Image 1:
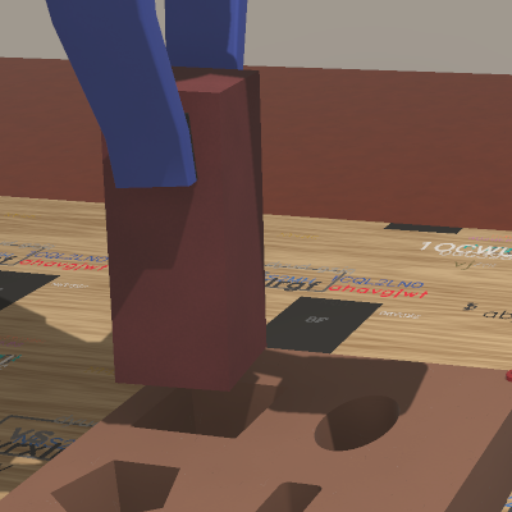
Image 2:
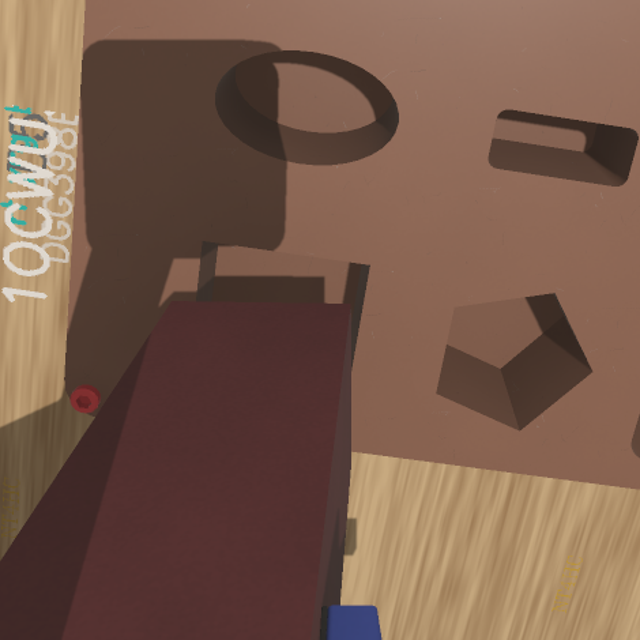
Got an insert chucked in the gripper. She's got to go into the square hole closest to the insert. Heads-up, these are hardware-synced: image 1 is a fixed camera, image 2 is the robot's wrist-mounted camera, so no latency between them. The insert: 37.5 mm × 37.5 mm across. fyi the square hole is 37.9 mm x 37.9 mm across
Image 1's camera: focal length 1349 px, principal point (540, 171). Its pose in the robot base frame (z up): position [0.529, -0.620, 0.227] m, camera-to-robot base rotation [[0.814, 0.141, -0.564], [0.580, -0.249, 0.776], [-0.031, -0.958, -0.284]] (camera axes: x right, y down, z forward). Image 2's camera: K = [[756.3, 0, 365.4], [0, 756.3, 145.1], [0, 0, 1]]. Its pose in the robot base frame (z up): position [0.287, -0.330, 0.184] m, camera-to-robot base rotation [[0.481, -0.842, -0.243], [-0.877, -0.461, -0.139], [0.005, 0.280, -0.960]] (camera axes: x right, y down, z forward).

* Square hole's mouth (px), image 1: (211, 406)
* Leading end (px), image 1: (193, 364)
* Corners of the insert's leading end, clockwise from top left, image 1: (115, 382), (160, 339), (266, 346), (229, 391)
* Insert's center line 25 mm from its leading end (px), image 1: (190, 292)
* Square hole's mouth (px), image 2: (276, 327)
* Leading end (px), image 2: (263, 383)
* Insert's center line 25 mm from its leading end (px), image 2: (241, 456)
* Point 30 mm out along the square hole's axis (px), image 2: (259, 407)
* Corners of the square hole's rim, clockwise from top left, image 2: (202, 240), (370, 265), (344, 408), (186, 387)
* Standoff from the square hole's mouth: 1.5 cm
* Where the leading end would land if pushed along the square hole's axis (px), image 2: (271, 347)
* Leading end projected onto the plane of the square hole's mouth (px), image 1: (198, 404)

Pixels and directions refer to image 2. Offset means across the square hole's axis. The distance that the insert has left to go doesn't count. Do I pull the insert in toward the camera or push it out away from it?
Pull it in toward the camera, 5 mm.

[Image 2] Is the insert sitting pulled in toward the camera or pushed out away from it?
Pushed out away from the camera, 5 mm.

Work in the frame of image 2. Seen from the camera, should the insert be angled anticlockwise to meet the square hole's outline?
No

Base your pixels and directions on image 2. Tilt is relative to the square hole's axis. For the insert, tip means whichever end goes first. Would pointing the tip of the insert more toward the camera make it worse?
No
